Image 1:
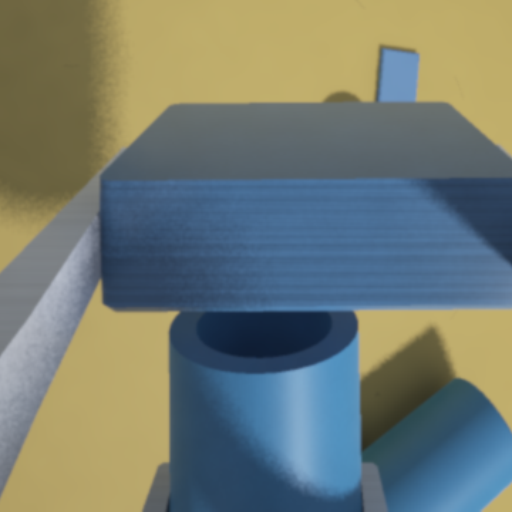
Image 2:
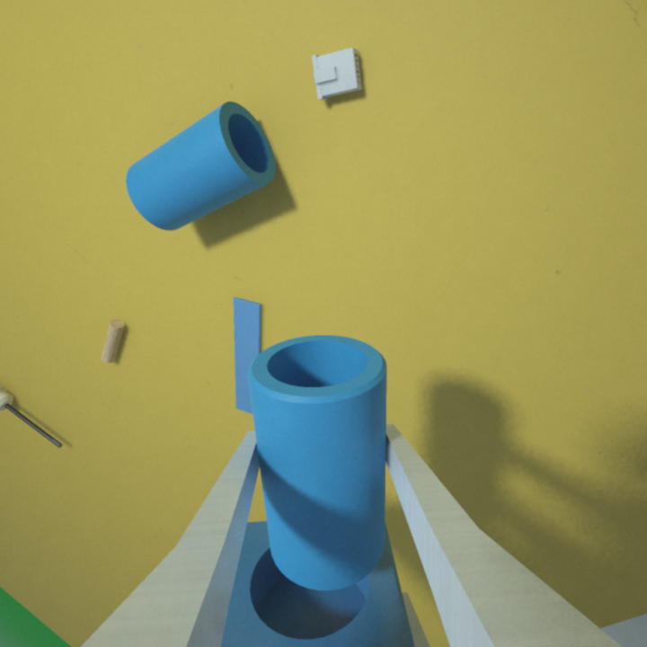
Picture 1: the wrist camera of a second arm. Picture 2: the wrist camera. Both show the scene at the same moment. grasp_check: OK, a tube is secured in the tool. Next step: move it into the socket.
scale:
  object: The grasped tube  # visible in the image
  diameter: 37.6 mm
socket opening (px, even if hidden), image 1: (296, 236)
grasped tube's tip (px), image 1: (264, 322)
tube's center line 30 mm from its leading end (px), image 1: (266, 476)
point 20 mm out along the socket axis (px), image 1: (297, 334)
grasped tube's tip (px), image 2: (327, 534)
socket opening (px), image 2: (309, 577)
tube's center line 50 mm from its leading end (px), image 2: (319, 405)
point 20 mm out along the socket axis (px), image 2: (306, 531)
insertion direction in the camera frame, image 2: [0.04, 0.95, 0.30]
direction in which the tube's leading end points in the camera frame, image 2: [0.04, 0.93, 0.37]
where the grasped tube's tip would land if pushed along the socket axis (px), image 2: (329, 575)
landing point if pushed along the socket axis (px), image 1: (263, 235)

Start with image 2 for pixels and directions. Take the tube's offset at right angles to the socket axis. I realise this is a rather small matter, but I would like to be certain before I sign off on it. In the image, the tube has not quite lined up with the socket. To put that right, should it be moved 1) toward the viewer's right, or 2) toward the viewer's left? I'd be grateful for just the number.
2

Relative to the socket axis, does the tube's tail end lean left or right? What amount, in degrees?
0°

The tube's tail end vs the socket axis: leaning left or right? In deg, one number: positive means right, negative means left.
0

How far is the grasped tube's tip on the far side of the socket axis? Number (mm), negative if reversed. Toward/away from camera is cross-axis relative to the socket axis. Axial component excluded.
0

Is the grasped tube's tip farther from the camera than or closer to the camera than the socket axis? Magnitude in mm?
0 mm

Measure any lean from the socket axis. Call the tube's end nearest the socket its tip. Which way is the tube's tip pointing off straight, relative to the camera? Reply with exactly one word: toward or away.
away

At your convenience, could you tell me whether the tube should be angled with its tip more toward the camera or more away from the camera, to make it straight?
Toward

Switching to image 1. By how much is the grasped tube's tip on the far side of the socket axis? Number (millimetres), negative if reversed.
1

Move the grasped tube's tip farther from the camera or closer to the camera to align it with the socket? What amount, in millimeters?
closer, 1 mm
